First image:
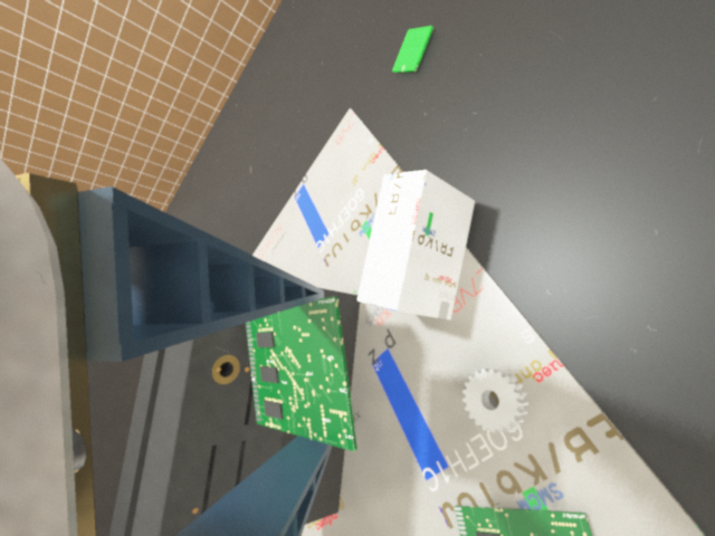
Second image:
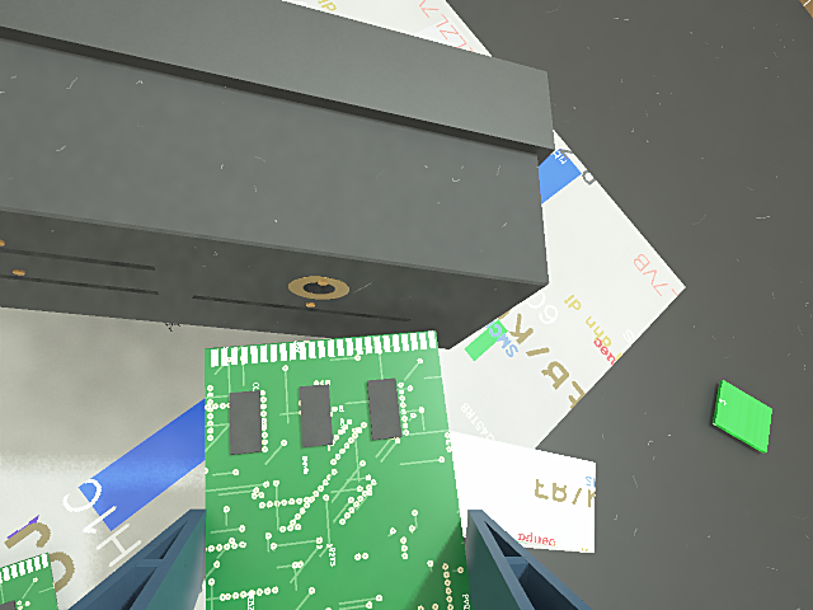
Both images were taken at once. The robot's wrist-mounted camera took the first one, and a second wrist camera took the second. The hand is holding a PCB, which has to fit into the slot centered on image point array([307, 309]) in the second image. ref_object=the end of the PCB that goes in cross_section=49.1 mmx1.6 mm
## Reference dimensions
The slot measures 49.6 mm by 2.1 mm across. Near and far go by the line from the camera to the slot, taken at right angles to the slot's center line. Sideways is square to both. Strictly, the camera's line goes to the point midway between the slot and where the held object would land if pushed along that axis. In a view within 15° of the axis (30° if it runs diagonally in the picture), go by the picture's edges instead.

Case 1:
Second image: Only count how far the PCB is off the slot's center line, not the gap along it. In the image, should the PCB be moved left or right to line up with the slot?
Left
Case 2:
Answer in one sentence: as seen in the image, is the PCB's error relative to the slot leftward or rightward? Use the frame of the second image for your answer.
Its error is rightward.
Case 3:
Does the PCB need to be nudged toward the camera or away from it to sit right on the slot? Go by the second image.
Away from it
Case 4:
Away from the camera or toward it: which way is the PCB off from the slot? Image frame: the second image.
toward
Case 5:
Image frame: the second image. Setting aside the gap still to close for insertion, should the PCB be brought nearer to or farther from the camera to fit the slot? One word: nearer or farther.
farther
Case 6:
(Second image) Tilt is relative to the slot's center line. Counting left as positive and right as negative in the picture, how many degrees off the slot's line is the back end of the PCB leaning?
-7°
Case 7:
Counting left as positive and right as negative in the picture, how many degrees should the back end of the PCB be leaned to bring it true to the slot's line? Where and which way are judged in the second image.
7°
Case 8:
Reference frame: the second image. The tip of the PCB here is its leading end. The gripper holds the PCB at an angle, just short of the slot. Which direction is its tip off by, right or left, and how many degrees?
Left, 7 degrees
